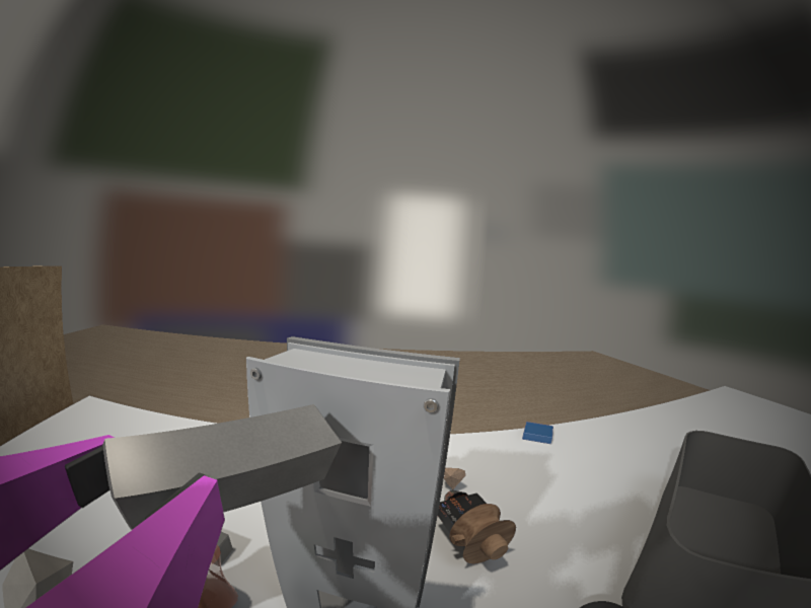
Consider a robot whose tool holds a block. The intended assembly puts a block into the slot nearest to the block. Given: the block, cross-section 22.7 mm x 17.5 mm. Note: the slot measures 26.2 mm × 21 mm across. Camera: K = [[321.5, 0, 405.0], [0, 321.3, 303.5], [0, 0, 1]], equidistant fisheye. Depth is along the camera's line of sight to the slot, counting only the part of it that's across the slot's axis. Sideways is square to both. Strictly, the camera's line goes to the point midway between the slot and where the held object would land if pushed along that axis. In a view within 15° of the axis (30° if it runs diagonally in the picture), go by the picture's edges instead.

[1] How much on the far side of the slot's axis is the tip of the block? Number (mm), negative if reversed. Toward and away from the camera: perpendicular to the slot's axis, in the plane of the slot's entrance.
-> -10.1

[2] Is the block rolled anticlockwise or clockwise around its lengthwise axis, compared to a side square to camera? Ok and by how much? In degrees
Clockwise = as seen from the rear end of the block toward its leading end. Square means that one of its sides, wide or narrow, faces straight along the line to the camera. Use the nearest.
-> 29° anticlockwise

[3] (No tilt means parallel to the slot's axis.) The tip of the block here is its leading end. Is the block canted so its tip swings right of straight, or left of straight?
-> Right

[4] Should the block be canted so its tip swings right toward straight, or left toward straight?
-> Left

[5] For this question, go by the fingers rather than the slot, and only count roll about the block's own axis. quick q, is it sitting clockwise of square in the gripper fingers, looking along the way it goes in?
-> yes

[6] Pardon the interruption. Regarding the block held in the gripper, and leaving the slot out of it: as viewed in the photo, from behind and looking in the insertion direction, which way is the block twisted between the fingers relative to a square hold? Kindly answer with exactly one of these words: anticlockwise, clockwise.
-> clockwise

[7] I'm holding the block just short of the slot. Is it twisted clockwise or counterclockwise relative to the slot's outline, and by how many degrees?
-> Clockwise, 26 degrees.

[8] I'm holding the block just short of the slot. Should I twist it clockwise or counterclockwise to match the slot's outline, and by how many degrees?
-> Counterclockwise, 26 degrees.

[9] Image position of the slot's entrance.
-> (341, 470)

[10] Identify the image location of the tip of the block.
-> (321, 442)

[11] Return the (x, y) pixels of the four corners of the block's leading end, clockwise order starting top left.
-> (316, 407), (341, 441), (325, 474), (304, 443)

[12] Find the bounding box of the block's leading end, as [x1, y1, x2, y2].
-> [304, 407, 341, 474]

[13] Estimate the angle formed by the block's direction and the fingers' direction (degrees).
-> 40

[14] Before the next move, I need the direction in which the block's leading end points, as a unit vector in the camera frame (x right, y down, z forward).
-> [0.66, 0.00, 0.75]

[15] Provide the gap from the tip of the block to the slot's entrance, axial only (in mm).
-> 6.7

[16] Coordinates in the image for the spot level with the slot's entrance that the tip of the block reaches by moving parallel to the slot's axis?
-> (328, 434)

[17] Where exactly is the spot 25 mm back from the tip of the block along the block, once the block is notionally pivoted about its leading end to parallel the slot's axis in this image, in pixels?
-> (285, 479)
